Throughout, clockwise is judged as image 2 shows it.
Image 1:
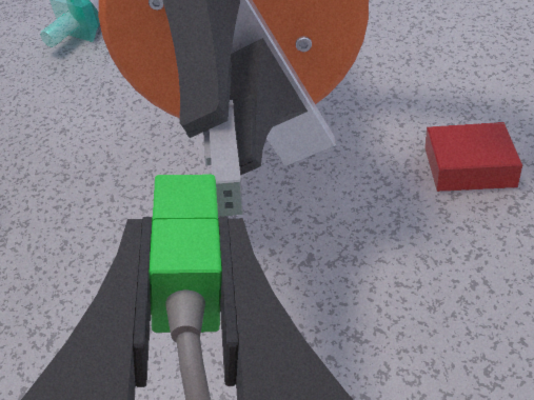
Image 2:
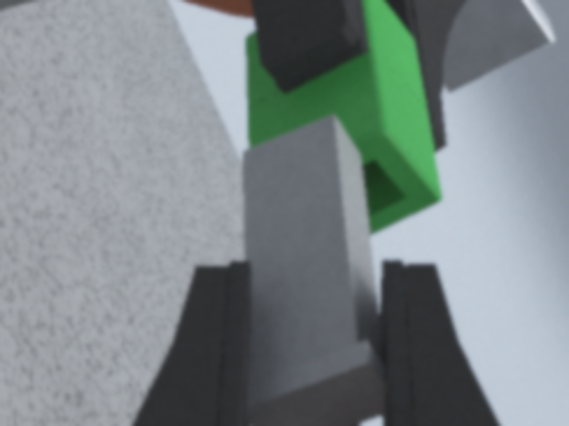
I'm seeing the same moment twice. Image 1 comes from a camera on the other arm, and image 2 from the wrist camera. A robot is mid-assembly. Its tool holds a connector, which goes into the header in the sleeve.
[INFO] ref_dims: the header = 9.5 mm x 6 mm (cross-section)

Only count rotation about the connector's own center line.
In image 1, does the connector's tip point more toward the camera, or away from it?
Toward

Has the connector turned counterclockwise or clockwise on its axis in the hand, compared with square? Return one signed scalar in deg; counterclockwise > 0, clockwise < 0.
26
